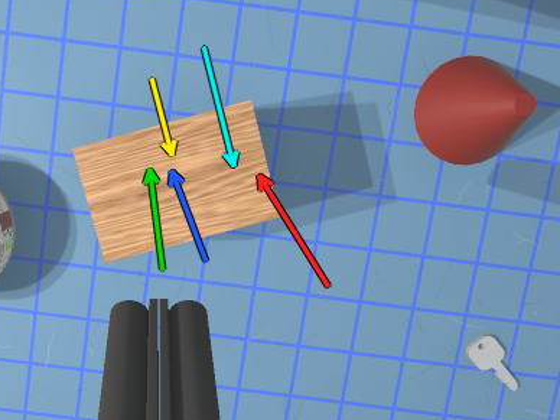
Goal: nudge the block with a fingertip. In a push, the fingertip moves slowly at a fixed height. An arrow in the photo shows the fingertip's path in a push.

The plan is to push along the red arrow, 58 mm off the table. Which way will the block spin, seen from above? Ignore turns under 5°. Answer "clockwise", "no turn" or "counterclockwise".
counterclockwise

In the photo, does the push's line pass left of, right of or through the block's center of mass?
Right of it

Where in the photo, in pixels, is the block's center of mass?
(174, 178)

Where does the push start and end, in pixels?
From (327, 285) to (259, 176)
